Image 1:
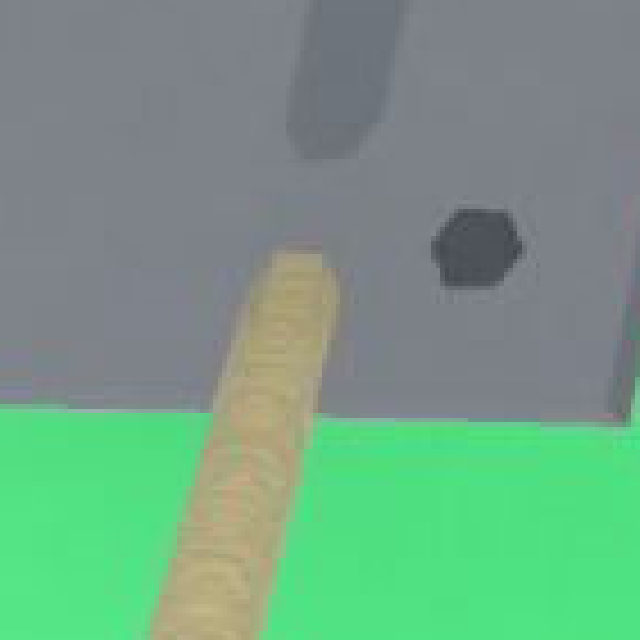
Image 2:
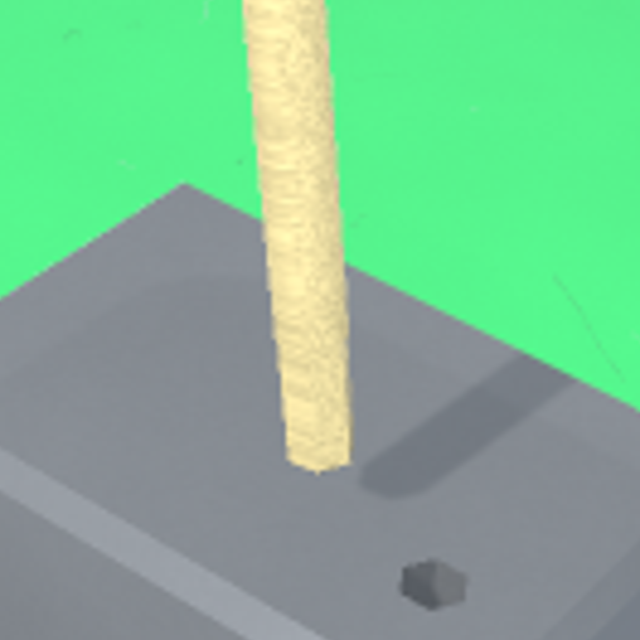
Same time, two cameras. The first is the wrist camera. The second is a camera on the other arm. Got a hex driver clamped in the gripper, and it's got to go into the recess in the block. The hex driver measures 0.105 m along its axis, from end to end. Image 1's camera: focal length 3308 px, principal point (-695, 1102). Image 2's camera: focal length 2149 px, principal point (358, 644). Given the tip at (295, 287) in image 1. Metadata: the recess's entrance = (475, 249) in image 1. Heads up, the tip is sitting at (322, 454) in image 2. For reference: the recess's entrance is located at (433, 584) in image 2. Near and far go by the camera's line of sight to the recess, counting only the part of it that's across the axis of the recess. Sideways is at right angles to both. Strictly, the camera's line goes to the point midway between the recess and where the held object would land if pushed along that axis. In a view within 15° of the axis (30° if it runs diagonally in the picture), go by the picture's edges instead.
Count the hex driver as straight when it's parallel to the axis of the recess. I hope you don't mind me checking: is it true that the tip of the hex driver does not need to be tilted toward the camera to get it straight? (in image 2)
Yes

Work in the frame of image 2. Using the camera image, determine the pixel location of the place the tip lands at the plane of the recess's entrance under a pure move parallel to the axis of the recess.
(316, 519)

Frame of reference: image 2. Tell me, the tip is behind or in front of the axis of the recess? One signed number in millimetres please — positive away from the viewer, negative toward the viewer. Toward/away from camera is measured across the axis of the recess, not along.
5.5

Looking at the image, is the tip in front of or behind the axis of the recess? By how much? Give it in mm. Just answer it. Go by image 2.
behind, 5.5 mm

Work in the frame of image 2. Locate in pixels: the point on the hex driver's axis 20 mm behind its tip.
(300, 201)

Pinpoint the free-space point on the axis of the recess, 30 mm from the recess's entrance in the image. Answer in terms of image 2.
(482, 230)

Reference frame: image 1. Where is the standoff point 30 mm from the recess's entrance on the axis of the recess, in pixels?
(541, 476)

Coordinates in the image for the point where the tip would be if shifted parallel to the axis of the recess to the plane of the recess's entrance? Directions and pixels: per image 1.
(288, 246)

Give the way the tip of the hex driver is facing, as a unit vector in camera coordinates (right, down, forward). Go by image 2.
[0.06, 0.77, 0.64]

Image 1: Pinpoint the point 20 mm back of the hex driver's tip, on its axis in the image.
(255, 435)

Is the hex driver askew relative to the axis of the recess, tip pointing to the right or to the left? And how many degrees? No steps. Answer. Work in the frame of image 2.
right, 8°

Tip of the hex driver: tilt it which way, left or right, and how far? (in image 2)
8° to the left

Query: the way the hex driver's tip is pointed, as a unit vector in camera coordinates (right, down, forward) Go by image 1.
[0.33, -0.57, 0.75]
